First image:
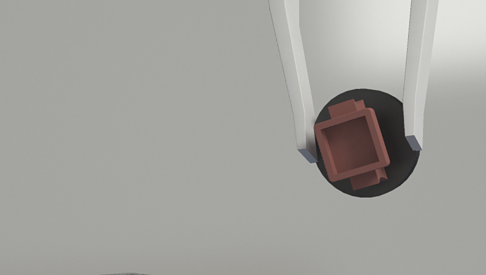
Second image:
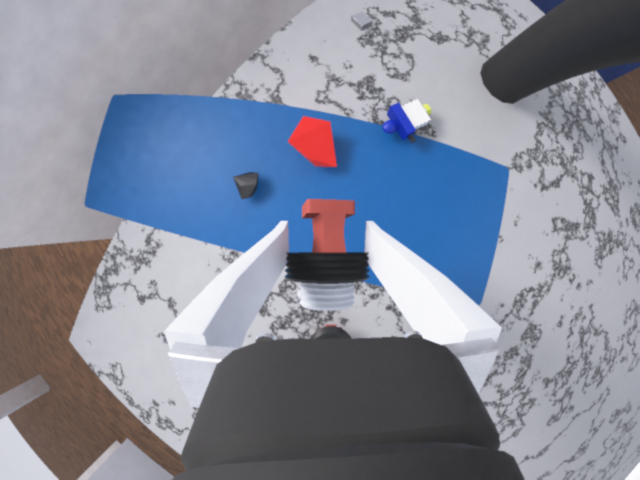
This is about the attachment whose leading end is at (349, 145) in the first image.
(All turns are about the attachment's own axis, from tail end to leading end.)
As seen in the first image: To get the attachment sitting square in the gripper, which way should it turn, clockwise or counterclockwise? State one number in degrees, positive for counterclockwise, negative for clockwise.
-10
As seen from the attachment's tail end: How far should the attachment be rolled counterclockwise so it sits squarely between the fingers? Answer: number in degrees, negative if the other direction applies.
10
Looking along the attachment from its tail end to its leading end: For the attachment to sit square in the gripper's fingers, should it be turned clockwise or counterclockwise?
Counterclockwise
